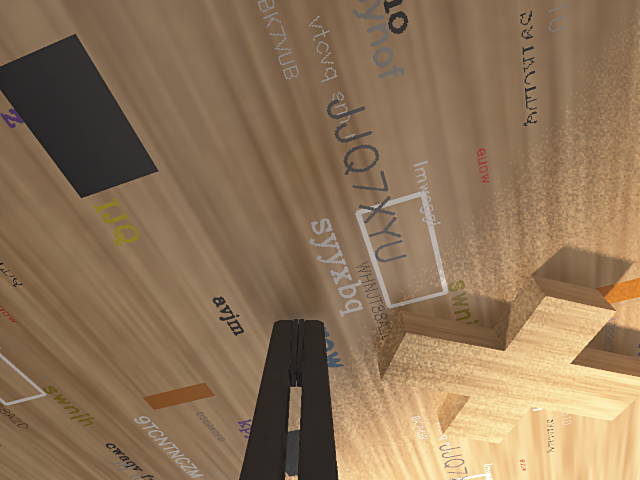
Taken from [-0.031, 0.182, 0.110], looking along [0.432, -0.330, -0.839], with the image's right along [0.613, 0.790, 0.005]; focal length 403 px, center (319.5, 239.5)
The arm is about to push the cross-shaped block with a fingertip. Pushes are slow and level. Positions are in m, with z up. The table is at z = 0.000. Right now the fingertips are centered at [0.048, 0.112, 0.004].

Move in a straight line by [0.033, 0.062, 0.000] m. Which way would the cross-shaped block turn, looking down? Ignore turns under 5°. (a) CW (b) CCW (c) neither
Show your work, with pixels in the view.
The push goes from [299, 326] to [498, 300].
In the view, it goes mostly right.
The center of mass is at [512, 368].
The push's line passes above the center of mass.
Pushing right, above the center of mass, turns it clockwise.
Answer: a

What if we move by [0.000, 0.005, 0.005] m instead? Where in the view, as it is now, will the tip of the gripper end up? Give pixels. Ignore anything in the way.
[310, 329]

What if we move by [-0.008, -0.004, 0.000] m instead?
[277, 319]
